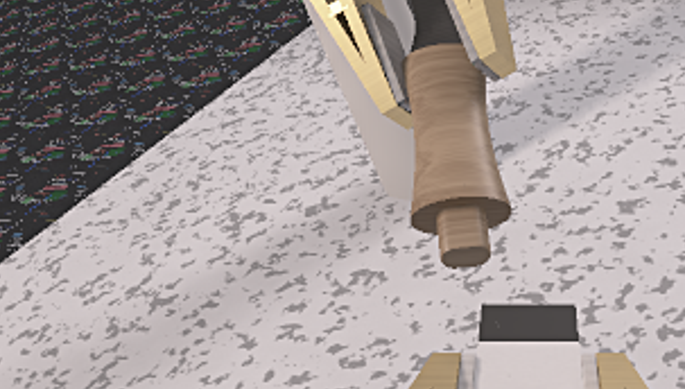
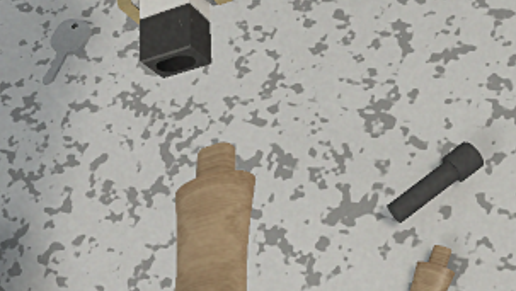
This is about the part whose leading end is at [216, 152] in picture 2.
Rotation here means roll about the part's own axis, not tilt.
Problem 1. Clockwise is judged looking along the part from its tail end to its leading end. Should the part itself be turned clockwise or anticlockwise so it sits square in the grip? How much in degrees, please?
clockwise, 27 degrees

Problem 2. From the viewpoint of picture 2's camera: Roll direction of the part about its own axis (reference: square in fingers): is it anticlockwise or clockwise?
anticlockwise

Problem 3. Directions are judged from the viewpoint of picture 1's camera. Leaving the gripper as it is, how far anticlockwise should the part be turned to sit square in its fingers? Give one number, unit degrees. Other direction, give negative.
27

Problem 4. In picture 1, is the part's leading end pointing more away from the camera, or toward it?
toward
